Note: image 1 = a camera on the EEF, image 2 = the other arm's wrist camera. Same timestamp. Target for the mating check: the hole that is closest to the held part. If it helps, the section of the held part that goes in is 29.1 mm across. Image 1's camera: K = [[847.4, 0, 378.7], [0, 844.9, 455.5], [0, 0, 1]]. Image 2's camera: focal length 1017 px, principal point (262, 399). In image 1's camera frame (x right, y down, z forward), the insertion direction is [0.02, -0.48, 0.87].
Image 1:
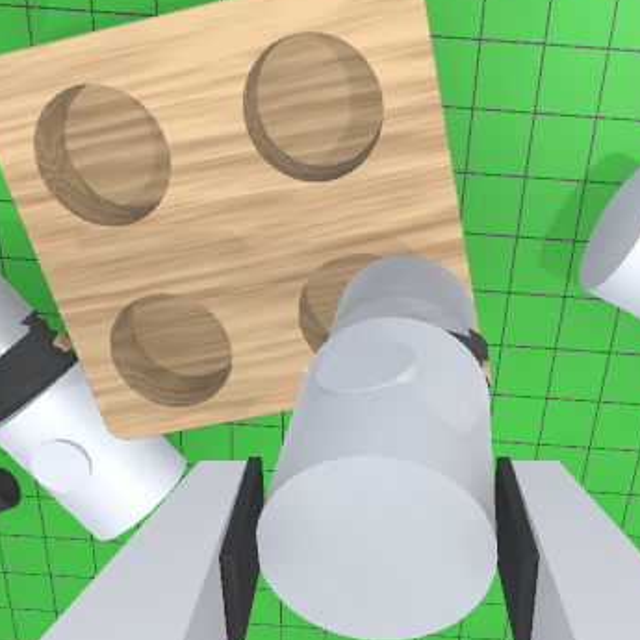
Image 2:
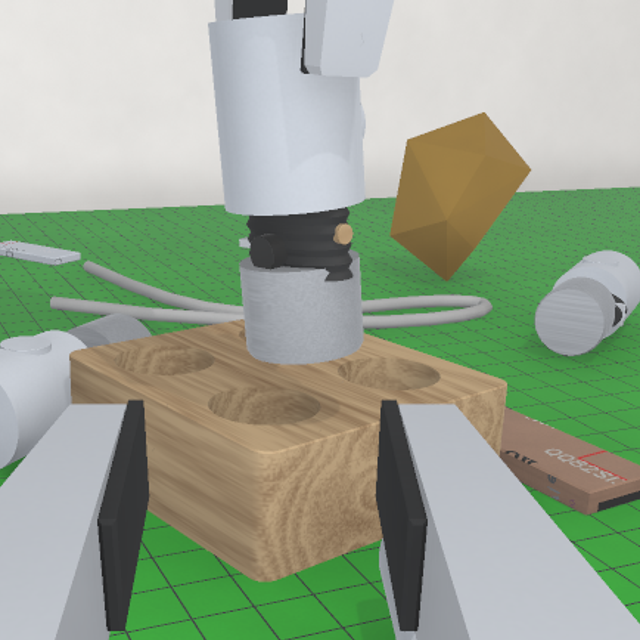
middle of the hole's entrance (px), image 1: (360, 315)
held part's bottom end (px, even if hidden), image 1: (406, 318)
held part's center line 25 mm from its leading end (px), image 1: (398, 374)
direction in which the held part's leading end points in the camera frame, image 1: [0.08, -0.56, 0.83]
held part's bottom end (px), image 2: (305, 347)
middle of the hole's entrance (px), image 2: (264, 404)
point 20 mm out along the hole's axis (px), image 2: (266, 330)
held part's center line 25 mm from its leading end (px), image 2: (298, 247)
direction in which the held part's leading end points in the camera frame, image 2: [0.08, 0.94, 0.33]
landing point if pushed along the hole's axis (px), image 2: (302, 414)
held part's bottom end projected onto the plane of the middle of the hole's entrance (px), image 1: (405, 291)
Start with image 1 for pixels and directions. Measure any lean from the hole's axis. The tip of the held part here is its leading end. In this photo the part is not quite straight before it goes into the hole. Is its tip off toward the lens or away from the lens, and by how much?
Toward the lens, 5°
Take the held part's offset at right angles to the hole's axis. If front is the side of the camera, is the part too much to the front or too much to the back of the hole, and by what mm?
Too much to the front, 6 mm.
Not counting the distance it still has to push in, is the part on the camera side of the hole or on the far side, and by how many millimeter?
On the camera side, 6 mm.
